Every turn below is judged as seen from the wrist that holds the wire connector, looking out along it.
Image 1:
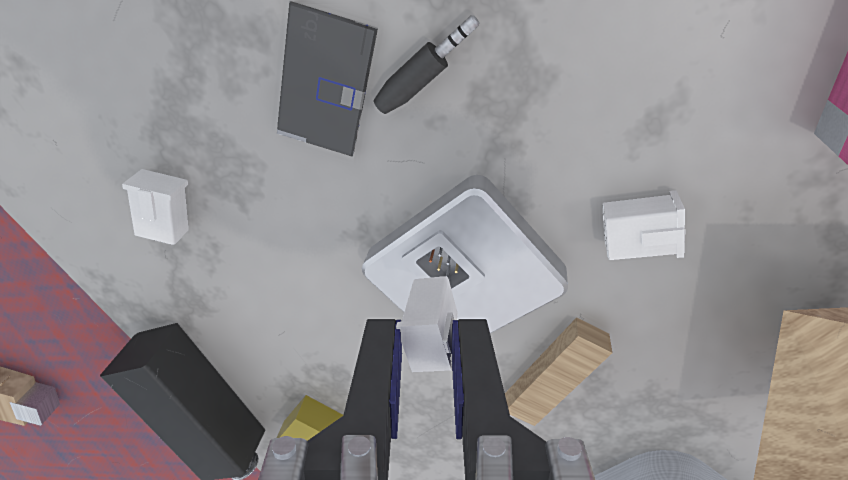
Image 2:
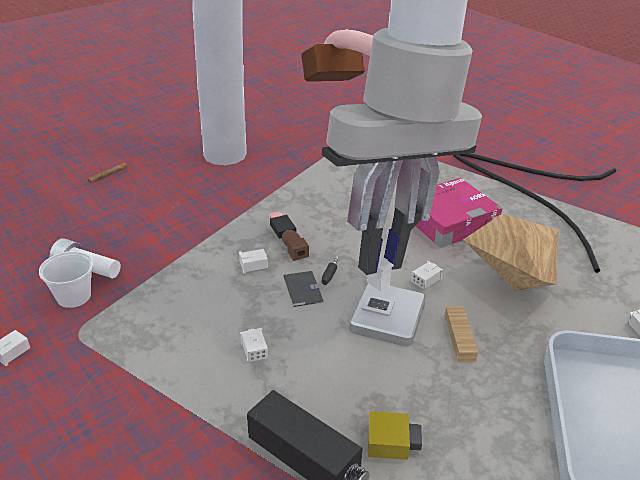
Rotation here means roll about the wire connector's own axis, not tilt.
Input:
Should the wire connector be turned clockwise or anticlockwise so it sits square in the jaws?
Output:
Clockwise
